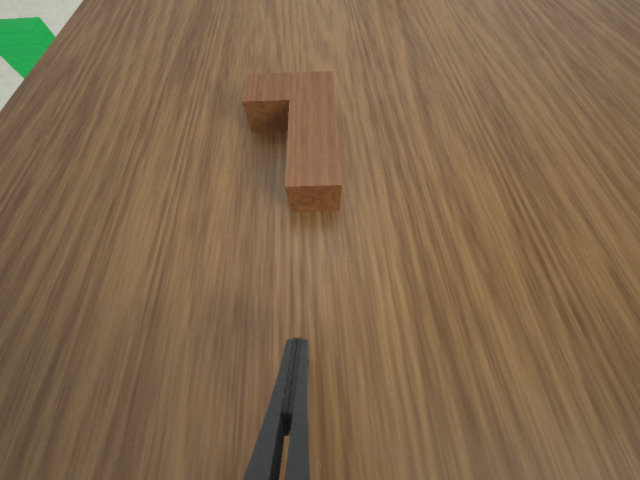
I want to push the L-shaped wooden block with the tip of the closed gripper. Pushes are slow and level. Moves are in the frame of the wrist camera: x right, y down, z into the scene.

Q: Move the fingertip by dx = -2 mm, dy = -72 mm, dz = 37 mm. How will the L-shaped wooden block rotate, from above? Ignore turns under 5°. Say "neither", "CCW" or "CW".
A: neither
